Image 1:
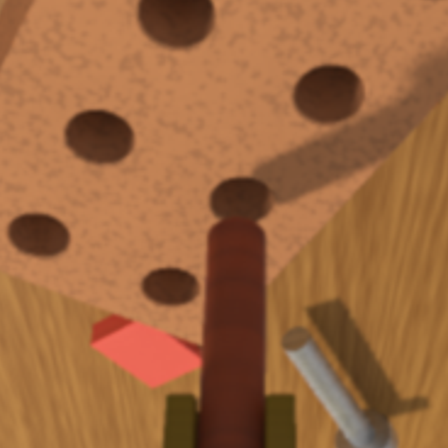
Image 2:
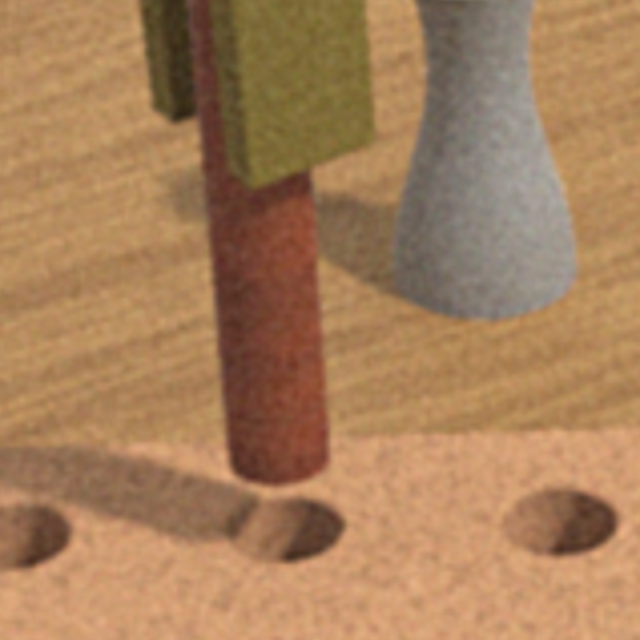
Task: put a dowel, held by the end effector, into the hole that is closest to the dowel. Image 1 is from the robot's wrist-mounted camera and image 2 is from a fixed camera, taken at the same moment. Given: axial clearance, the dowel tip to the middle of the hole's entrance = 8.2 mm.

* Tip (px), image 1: [236, 238]
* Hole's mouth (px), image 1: [242, 202]
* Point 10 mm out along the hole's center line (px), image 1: [241, 248]
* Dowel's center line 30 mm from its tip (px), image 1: [232, 397]
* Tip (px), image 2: [279, 456]
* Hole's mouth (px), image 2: [284, 526]
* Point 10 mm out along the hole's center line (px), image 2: [277, 435]
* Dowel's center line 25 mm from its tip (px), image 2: [260, 213]
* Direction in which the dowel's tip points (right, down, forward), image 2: [0.07, 0.86, 0.51]
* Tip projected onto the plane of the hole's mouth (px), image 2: [284, 532]
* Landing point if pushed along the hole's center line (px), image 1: [237, 200]
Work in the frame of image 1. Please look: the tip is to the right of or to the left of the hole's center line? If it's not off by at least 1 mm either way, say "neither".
neither
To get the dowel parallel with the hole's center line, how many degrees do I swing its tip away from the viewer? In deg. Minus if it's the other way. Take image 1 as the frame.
0
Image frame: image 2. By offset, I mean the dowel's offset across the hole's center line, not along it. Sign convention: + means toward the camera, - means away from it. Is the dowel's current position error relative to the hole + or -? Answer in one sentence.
The error is +.
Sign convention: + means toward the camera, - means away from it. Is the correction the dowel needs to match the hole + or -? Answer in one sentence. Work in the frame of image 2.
The correction is -.
